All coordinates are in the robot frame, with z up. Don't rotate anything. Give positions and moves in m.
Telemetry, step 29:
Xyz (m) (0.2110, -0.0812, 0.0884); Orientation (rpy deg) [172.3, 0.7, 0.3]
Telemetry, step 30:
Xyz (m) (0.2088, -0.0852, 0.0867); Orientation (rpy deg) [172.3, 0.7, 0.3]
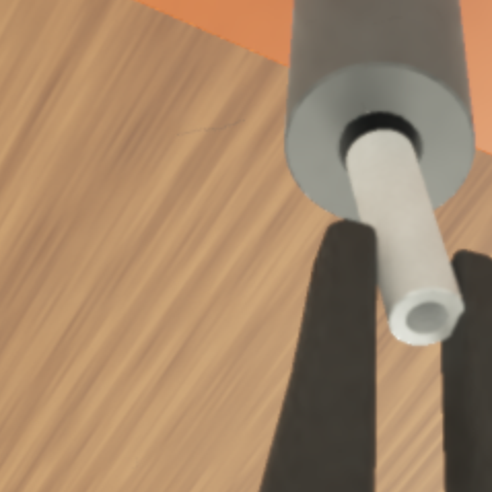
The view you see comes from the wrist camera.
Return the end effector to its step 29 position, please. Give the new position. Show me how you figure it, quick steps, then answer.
Now at (0.2088, -0.0852, 0.0867)
Move by (0.0022, 0.0040, 0.0017)
x: 0.2088 + 0.0022 = 0.2110
y: -0.0852 + 0.0040 = -0.0812
z: 0.0867 + 0.0017 = 0.0884
Answer: (0.2110, -0.0812, 0.0884)

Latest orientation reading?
[172.3, 0.7, 0.3]
